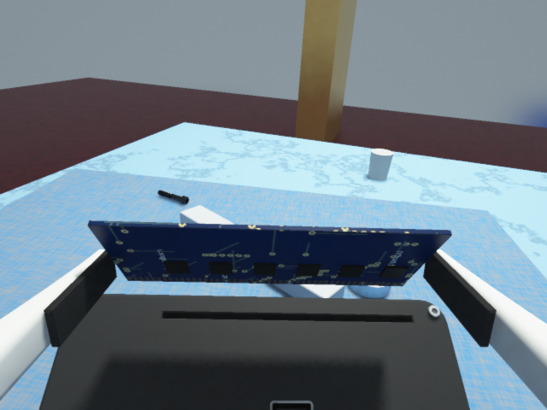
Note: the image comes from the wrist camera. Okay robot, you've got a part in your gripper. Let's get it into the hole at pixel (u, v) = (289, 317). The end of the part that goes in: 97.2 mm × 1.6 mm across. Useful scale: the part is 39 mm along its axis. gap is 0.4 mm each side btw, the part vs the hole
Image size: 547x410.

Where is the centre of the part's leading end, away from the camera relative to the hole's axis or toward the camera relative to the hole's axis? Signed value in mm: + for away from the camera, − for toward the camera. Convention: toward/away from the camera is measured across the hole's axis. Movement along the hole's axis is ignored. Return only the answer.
+5

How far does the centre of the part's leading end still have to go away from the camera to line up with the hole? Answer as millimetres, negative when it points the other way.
-5

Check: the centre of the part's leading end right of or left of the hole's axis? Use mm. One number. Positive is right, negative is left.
-11

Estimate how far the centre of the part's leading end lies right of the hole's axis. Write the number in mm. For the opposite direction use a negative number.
-11

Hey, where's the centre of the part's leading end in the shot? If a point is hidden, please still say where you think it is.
(267, 281)

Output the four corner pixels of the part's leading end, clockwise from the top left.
(136, 277), (394, 282), (395, 286), (135, 281)

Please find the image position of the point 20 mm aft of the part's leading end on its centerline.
(270, 257)

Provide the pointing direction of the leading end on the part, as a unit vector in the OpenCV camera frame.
[-0.05, 0.55, 0.84]

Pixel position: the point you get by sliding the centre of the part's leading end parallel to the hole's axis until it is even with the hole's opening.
(265, 299)
